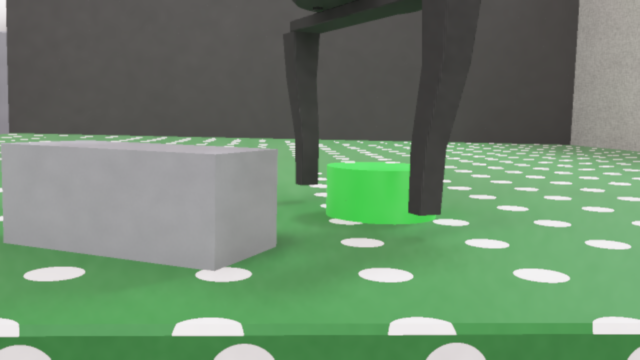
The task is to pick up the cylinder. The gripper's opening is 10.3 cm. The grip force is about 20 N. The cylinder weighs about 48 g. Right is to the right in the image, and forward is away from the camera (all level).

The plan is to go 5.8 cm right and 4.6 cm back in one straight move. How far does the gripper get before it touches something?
About 3.1 cm
